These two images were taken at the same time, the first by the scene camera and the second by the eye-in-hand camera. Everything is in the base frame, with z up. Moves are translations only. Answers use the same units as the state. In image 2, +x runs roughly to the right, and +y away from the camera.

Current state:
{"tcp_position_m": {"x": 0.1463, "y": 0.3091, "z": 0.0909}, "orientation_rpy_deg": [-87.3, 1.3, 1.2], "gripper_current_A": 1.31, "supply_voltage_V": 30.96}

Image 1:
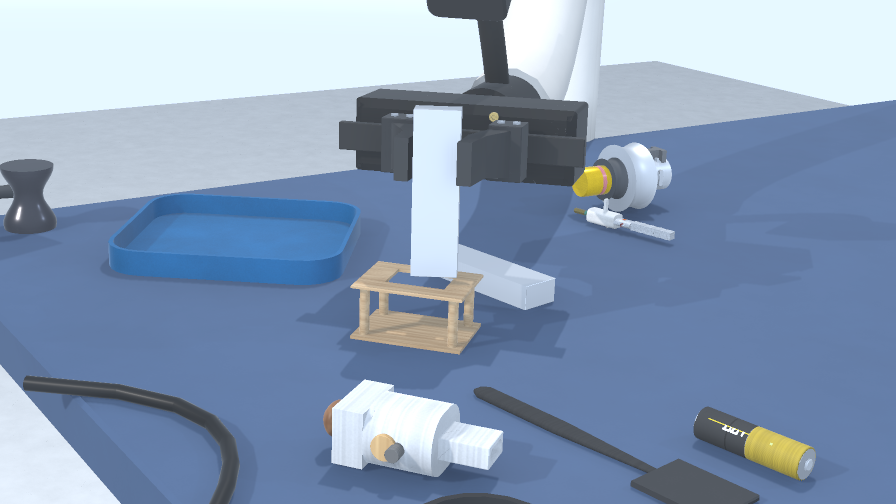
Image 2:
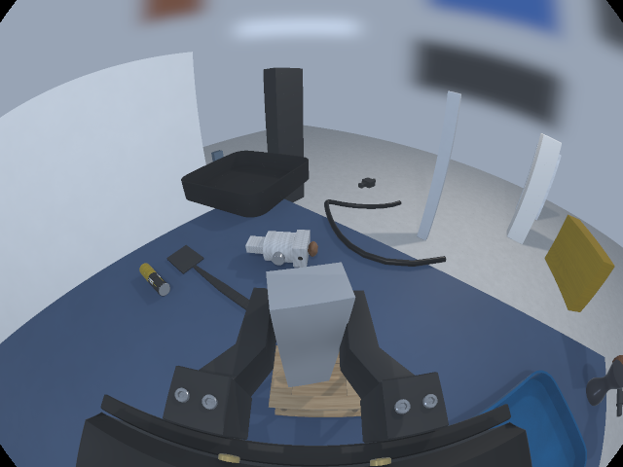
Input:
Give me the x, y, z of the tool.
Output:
{"x": 0.1463, "y": 0.3091, "z": 0.0909}
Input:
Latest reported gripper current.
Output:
1.31 A
